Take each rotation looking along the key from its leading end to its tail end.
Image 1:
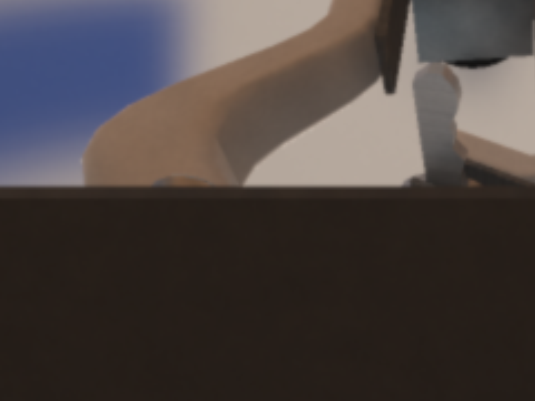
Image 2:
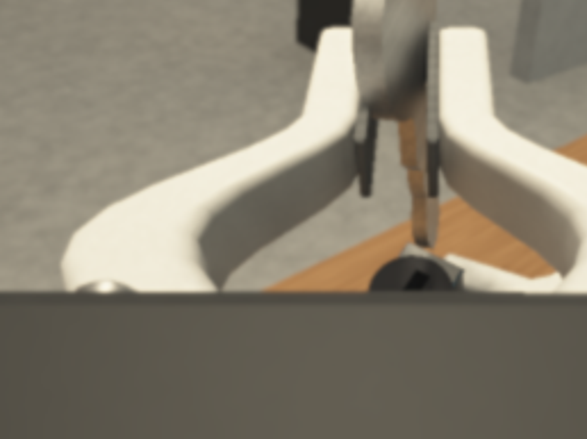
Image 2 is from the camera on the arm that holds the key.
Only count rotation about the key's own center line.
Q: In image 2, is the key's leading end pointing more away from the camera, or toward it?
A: Away
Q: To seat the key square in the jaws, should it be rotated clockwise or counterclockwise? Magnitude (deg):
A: 13° clockwise
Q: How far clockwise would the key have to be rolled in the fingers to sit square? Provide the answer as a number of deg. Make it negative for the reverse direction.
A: 13
